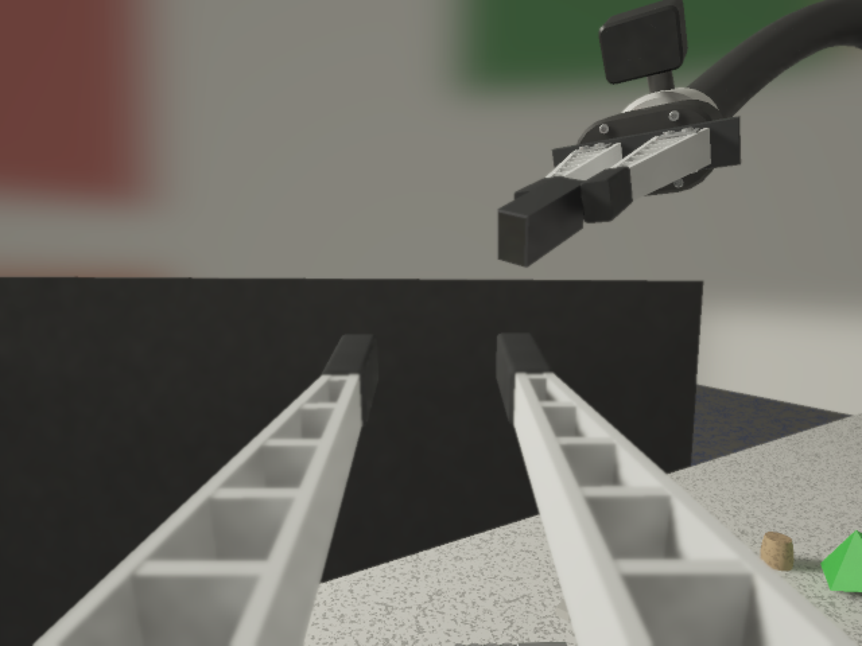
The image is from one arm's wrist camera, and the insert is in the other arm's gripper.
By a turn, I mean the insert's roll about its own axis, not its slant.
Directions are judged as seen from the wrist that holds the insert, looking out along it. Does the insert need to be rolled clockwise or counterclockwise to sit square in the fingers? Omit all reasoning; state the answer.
Clockwise

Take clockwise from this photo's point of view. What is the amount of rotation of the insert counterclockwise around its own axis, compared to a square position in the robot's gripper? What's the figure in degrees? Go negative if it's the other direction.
-13.9
